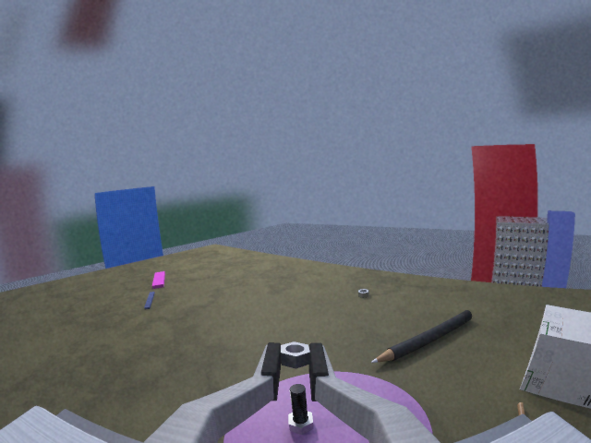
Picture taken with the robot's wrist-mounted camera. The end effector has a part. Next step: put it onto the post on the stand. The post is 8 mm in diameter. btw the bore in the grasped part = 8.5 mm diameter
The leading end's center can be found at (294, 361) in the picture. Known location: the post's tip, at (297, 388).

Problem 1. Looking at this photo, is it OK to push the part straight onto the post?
Not yet. Tilt the part's tail end 5.3 degrees left and 7.1 degrees toward the camera, pivoting on its leading end. Shift the part 1 mm toward the camera. Then slide it straight on.
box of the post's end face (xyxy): [289, 383, 305, 393]
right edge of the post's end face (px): (305, 387)
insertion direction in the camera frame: [0.08, 0.99, 0.13]
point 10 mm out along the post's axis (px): (295, 373)
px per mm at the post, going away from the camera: 1.3
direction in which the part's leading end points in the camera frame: [-0.01, 1.00, 0.00]
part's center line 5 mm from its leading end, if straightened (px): (293, 352)
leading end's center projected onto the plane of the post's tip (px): (297, 386)
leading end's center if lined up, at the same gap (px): (294, 362)
